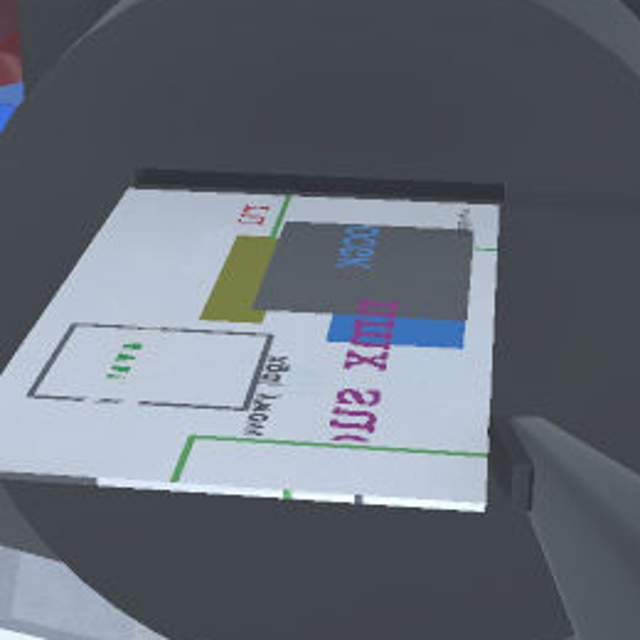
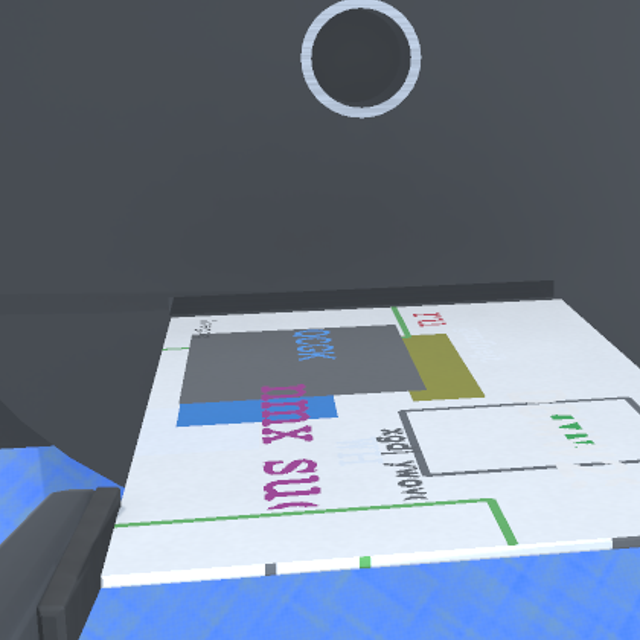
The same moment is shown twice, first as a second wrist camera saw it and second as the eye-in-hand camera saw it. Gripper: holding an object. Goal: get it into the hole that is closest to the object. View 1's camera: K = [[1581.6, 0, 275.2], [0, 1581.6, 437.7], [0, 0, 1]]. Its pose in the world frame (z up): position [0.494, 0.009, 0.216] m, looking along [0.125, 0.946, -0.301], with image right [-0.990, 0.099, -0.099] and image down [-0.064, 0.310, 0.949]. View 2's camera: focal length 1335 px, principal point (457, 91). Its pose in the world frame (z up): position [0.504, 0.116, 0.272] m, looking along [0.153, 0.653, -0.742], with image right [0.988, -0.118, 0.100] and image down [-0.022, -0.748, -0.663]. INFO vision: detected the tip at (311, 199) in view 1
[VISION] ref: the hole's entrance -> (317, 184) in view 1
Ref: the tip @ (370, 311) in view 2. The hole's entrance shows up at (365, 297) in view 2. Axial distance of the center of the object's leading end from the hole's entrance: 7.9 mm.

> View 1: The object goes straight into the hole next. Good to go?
Yes. It's lined up and straight, so guide it straight in.

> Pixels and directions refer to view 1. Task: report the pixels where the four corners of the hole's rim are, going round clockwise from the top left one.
(134, 168), (505, 184), (504, 200), (135, 184)

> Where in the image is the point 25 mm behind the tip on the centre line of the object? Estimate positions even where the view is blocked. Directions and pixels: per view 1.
(288, 261)

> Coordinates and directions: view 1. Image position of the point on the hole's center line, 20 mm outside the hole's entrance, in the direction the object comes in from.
(300, 230)

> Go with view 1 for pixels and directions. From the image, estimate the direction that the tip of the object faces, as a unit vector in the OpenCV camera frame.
[0.14, -0.46, 0.88]

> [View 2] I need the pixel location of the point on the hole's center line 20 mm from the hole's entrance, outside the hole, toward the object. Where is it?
(379, 328)

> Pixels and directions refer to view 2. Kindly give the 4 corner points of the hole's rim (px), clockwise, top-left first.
(168, 297), (554, 280), (554, 297), (169, 315)

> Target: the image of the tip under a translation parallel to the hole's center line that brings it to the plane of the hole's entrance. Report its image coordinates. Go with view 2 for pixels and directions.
(365, 299)

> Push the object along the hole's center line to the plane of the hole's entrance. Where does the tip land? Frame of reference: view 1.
(317, 182)
